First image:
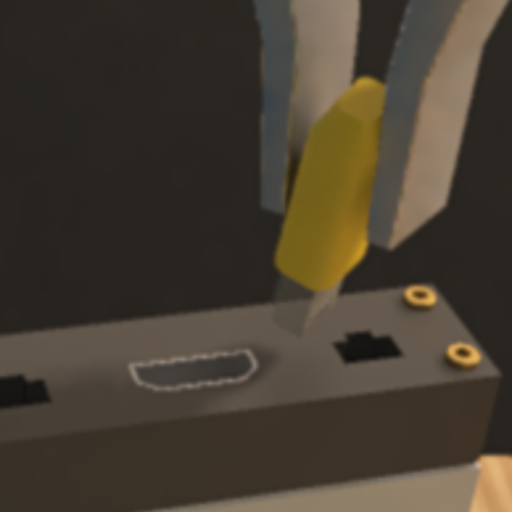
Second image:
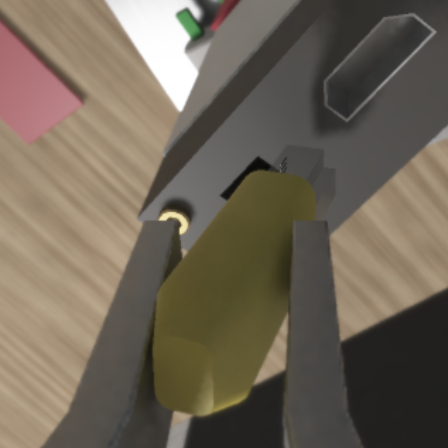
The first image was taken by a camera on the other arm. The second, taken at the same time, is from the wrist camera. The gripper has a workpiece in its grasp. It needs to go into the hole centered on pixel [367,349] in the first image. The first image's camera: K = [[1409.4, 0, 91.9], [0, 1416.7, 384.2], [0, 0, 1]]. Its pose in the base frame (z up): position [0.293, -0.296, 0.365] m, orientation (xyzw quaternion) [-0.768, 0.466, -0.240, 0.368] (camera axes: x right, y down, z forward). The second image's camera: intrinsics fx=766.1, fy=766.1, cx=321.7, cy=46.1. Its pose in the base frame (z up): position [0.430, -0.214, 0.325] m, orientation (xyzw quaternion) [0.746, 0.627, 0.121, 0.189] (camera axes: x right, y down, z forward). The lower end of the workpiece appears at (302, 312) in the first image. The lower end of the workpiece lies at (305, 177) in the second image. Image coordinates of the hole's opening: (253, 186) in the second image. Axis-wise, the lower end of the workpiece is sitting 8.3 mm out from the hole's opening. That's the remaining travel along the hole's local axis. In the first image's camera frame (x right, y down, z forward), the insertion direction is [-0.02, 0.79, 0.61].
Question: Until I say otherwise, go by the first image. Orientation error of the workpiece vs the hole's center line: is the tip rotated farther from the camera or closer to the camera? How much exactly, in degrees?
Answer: 13 deg farther

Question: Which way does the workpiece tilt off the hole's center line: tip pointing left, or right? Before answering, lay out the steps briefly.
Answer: Tip at (302, 312)
50 mm back along its center line: (365, 105)
If it were straight, that would be at (337, 63)
The difference has a component of 34.5 px right
At about 6.25 px/mm, that's 34.5 / 6.25 = 5.5 mm
Its back end leans asin(5.5 / 50) = 6° that way, so its tip points left
Answer: left

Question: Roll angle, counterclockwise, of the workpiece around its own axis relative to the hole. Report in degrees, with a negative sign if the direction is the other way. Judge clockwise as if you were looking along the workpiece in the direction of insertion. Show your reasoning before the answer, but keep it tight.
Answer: Across its tip, its midline runs from (283, 301) to (322, 325)
Matched to the hole, that would run from (295, 295) to (309, 330)
So it's rolled about 39° counterclockwise
Answer: 39

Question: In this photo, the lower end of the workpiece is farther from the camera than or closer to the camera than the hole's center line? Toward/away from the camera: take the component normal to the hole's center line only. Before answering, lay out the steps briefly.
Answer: The first image: tip at (302, 312), hole at (367, 349)
The second image: tip at (305, 177), hole at (253, 186)
Let g be the gap along the axis, d the offset away from the first image's camera, and s the offset to the right in the first image
s ≈ -13.1 mm
In the first image it looks 4.6 mm out along the axis: 0.82 g + 0.58 d + 0.02 s = 4.6
In the second image it looks 8.4 mm across the axis (right is positive): 0.61 d - 0.8 s = 8.4
Solving: g = 8.3 mm, d = -3.4 mm
Answer: closer
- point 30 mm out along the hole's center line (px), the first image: (392, 212)
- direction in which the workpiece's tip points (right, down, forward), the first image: [-0.08, 0.62, 0.78]
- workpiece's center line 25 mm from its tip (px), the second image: (258, 253)
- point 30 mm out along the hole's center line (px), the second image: (226, 303)
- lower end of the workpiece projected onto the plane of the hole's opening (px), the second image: (308, 150)
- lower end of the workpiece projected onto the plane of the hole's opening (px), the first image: (297, 349)

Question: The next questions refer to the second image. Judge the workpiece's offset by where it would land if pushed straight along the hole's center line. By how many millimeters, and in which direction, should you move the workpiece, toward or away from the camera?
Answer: 10.2 mm away from the camera

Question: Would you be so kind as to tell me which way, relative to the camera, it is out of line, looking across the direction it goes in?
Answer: Toward the camera
